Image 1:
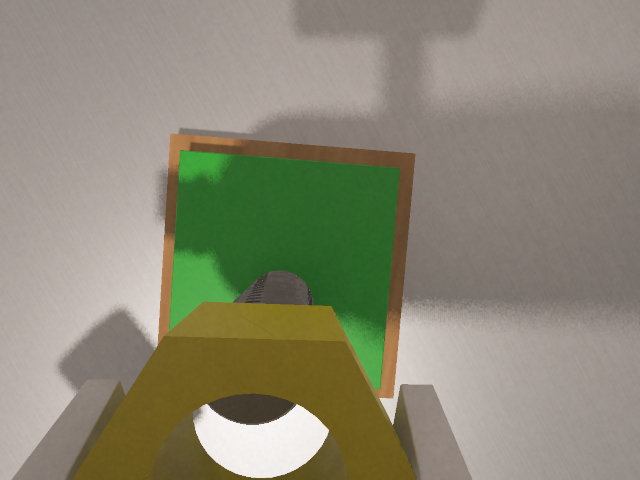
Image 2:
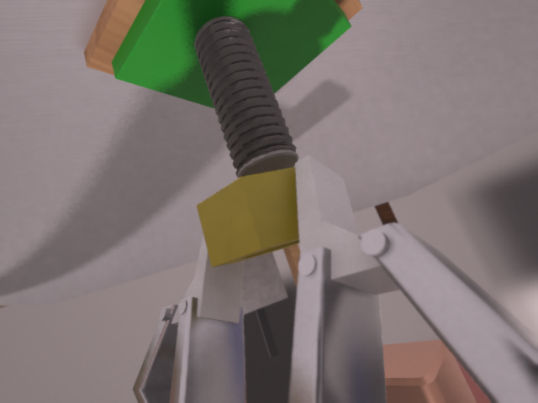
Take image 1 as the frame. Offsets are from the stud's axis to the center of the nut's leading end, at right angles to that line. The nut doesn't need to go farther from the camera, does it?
No, it doesn't.
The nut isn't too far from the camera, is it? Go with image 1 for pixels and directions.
Yes, it is.
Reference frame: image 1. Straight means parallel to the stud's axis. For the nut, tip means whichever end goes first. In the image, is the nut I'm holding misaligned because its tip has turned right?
No
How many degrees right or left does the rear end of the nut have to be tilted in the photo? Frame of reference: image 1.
2.7° left.
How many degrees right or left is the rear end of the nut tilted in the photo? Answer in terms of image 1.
2.7° right.
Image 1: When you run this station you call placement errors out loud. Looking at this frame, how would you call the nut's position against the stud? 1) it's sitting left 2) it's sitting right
2
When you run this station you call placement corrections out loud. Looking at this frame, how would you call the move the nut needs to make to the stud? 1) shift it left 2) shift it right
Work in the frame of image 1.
1
